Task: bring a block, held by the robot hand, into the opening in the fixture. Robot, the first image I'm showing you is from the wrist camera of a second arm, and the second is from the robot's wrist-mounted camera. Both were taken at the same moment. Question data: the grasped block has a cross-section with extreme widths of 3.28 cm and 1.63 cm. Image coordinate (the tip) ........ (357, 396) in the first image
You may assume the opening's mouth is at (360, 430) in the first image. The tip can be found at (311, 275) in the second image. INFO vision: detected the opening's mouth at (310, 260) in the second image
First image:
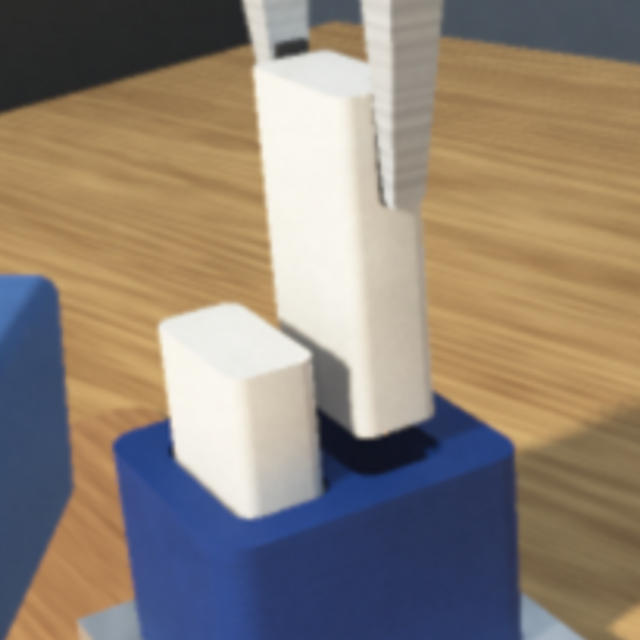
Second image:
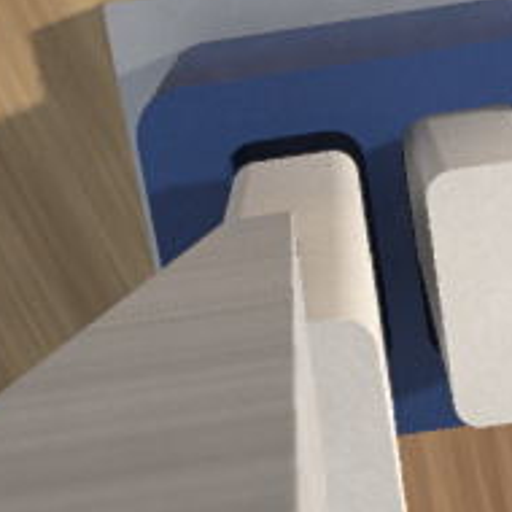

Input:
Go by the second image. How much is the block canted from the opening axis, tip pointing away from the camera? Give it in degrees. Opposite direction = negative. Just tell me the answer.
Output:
0

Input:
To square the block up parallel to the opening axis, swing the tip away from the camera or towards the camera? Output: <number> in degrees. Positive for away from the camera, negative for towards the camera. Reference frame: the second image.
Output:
0

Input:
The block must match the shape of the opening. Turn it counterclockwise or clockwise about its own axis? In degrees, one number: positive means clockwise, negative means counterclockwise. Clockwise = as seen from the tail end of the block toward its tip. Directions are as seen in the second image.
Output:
0

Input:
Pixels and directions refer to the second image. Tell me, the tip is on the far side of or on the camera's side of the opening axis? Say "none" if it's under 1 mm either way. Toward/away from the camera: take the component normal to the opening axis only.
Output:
none
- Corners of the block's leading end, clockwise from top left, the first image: (279, 379), (351, 357), (440, 414), (363, 440)
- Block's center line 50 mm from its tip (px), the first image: (336, 142)
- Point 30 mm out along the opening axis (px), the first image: (348, 284)
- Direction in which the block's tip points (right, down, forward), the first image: [0.06, 0.93, 0.37]
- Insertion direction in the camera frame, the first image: [0.06, 0.93, 0.37]
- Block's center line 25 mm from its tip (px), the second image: (310, 344)
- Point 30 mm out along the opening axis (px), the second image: (309, 338)
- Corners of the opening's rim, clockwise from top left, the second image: (220, 146), (360, 125), (396, 368), (263, 388)
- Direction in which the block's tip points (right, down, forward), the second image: [-0.02, -0.27, 0.96]
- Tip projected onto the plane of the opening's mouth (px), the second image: (311, 259)
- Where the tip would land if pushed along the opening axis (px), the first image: (359, 430)
